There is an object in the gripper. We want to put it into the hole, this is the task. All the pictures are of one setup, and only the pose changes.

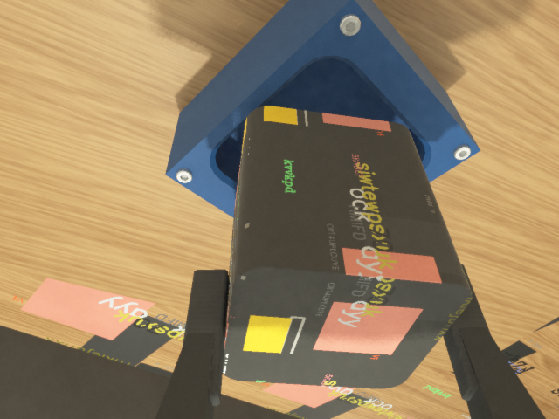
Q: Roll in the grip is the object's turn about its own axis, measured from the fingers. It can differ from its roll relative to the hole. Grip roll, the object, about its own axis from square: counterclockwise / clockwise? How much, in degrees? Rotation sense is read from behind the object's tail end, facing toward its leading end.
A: 10° clockwise

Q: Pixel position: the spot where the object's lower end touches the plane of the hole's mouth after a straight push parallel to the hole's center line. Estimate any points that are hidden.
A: x=313, y=165

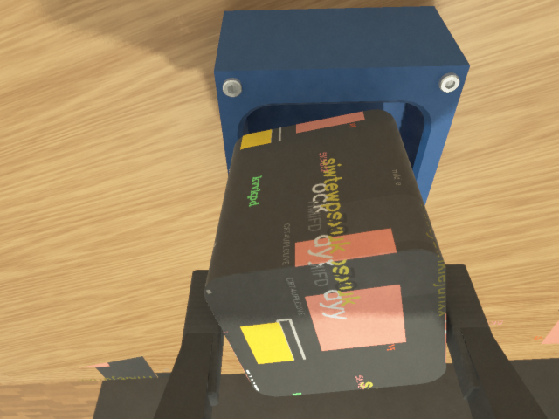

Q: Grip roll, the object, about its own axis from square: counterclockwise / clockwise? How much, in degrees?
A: 13° counterclockwise

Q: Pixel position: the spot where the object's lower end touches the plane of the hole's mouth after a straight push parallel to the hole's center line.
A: x=322, y=180

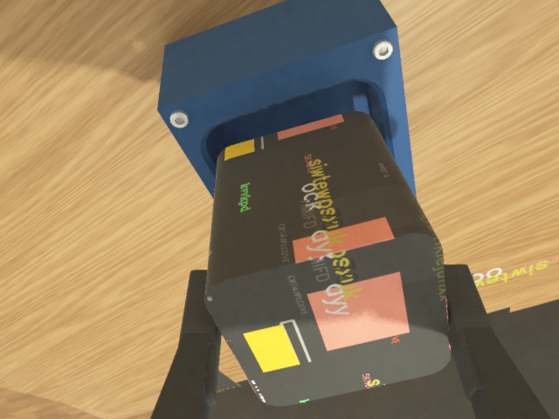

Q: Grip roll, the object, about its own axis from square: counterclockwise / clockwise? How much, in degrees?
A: 15° counterclockwise

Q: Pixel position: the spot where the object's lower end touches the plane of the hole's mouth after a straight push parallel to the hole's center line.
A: x=305, y=179

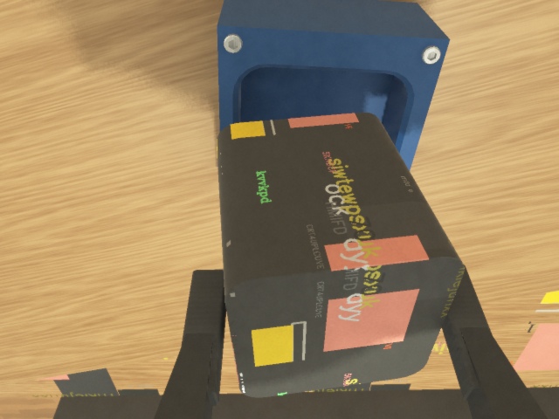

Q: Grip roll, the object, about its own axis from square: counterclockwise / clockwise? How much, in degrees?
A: 0°

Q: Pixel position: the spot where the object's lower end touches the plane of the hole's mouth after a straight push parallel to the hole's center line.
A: x=297, y=157

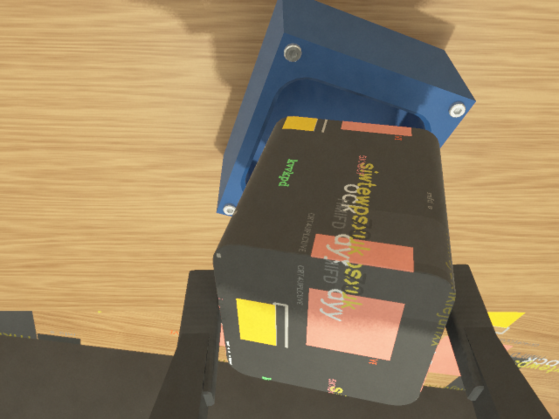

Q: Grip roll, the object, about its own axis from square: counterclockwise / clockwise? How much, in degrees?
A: 1° clockwise

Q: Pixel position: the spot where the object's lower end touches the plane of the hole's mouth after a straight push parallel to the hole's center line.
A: x=340, y=149

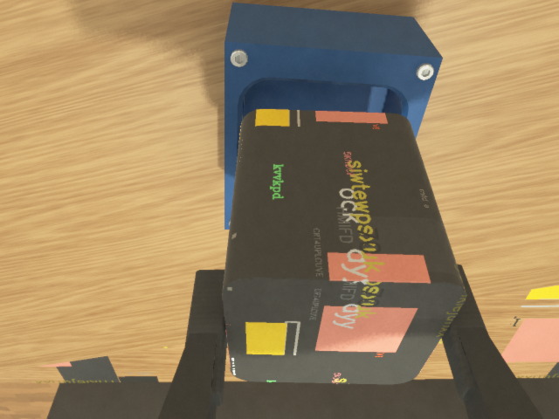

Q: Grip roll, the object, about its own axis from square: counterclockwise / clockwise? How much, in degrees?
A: 3° clockwise

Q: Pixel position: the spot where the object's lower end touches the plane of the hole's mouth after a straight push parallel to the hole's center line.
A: x=314, y=139

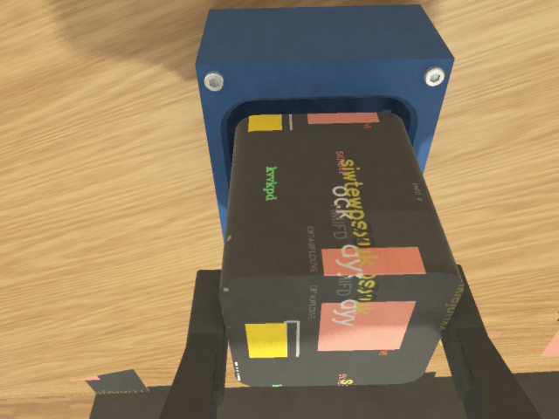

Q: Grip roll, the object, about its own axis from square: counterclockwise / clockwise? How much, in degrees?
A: 0°

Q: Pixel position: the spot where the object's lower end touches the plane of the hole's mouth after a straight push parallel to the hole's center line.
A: x=316, y=176

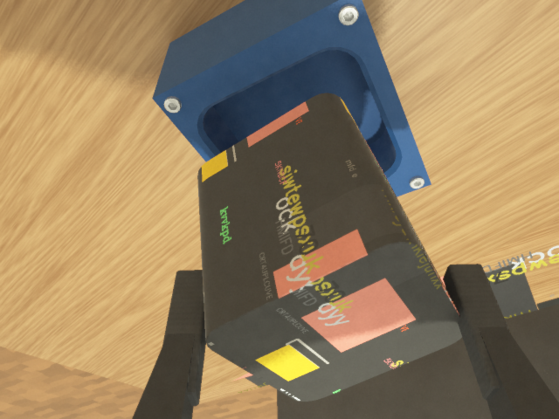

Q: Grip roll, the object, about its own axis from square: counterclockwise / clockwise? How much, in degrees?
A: 30° counterclockwise

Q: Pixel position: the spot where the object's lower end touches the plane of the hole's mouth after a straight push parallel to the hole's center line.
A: x=295, y=150
